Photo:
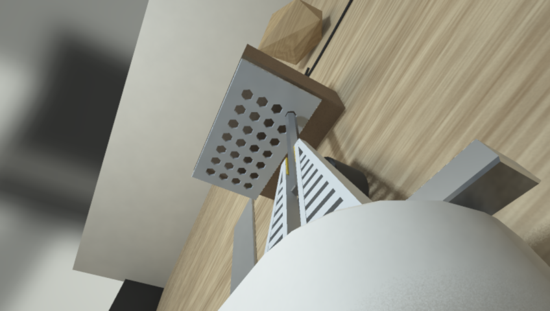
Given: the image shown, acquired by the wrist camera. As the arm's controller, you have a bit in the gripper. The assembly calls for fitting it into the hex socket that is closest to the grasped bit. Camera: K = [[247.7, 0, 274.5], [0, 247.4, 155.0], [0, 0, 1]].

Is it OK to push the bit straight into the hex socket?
Yes. It's lined up and straight, so push it straight in.
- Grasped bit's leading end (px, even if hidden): [290, 116]
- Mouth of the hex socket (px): [290, 116]
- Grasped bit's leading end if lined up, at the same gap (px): [291, 116]
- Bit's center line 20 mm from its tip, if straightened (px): [292, 130]
